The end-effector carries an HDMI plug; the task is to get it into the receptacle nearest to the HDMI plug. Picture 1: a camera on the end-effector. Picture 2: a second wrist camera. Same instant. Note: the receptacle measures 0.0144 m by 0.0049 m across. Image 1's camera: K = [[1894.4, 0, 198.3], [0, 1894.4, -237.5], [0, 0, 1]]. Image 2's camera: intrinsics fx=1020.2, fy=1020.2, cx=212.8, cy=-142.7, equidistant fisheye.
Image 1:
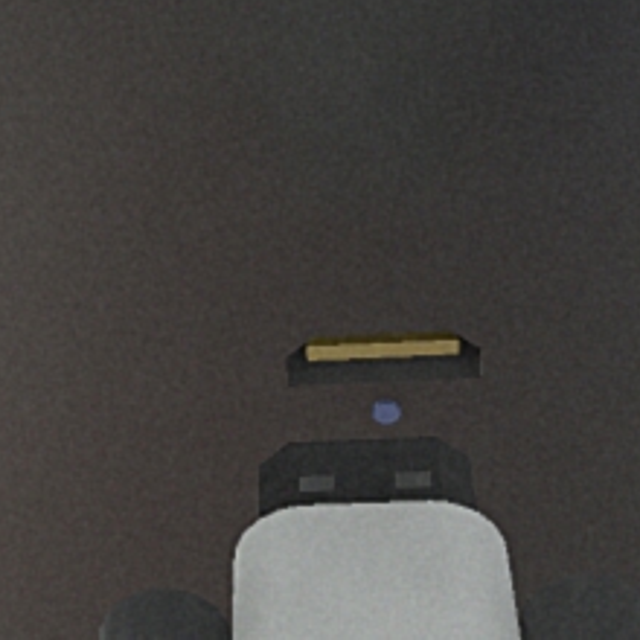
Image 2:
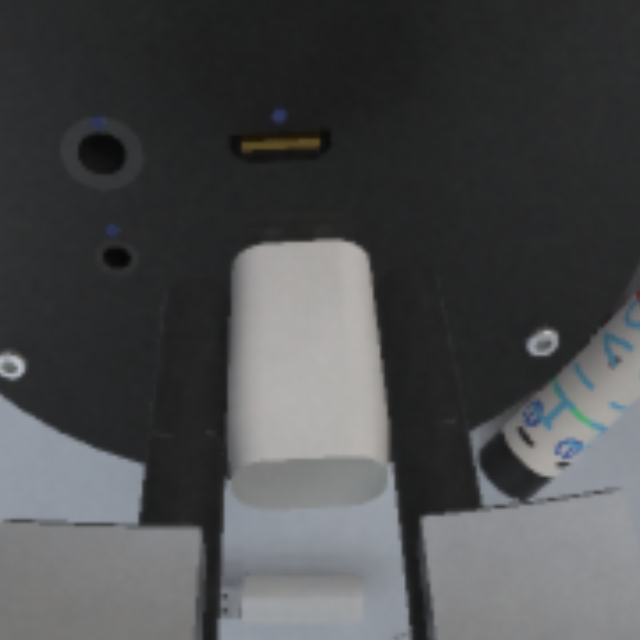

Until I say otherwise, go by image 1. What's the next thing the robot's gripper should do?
Tilt the HDMI plug's tail end 7° away from the camera, pivoting on its tip. Move the HDMI plug 1.9 mm right and 4.2 mm away from the camera. Then push it straight in.

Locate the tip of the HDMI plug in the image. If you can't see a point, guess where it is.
(364, 464)

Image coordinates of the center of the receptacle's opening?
(383, 358)

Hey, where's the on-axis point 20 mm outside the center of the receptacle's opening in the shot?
(402, 586)

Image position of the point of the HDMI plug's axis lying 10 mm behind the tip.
(371, 575)

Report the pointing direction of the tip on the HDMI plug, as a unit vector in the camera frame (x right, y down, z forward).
[0.04, -0.34, 0.94]

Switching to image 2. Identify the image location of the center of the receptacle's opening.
(281, 147)

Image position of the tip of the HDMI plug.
(298, 223)

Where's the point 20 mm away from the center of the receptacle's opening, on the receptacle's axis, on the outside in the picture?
(282, 224)

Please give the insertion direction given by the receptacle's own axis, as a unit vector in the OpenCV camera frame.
[0.05, -0.22, 0.97]

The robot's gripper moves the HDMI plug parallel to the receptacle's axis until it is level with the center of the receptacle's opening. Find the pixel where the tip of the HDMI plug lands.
(296, 171)

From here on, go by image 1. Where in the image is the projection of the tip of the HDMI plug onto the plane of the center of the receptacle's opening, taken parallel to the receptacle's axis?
(354, 317)

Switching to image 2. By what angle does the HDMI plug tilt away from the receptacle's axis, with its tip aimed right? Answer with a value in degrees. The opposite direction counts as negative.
0

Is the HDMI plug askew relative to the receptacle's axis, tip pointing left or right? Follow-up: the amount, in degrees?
0°
